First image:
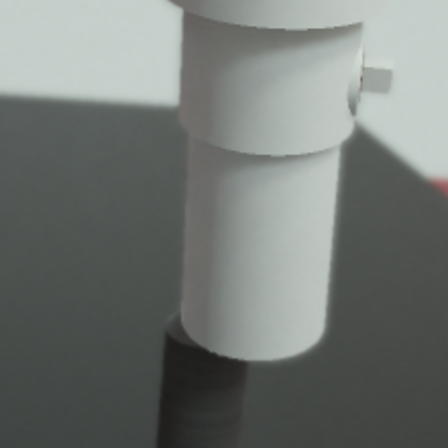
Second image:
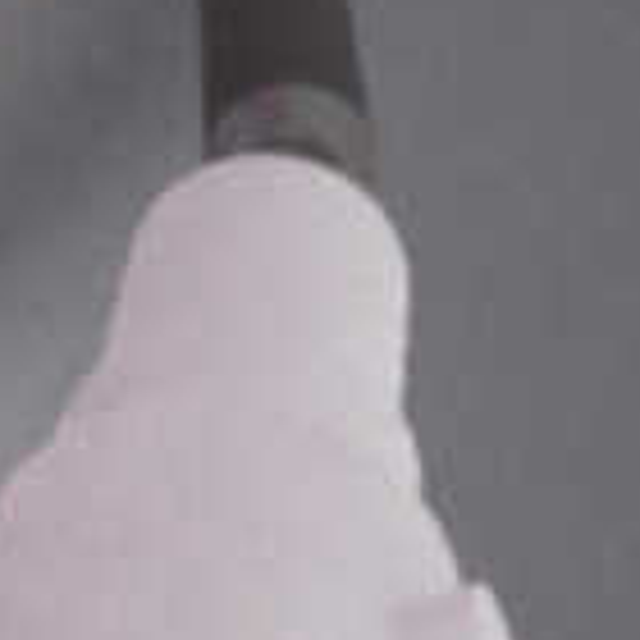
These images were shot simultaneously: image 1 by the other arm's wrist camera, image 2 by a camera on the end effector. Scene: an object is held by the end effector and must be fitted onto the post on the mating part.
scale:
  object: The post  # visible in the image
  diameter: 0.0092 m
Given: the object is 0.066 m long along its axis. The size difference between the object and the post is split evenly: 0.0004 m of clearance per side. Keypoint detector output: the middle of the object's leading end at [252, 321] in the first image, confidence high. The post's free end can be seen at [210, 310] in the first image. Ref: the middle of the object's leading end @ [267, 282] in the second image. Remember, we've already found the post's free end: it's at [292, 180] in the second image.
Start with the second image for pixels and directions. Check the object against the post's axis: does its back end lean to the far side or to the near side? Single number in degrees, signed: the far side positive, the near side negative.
0
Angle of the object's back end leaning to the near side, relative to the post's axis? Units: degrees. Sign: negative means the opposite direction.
0
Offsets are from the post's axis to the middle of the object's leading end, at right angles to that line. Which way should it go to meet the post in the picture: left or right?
Right
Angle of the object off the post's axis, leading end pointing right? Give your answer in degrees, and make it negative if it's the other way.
6
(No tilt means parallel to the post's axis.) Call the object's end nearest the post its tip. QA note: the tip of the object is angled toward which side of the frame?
Right
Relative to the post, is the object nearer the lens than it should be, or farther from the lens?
Farther
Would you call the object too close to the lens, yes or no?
No
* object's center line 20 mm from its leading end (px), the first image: [264, 142]
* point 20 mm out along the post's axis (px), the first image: [226, 129]
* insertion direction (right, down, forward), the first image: [-0.09, 0.96, 0.26]
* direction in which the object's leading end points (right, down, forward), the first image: [-0.05, 0.93, 0.35]
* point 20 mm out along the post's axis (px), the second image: [311, 339]
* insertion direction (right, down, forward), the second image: [0.03, -0.36, 0.93]
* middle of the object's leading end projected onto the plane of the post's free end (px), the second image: [266, 276]
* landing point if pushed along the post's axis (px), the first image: [251, 329]
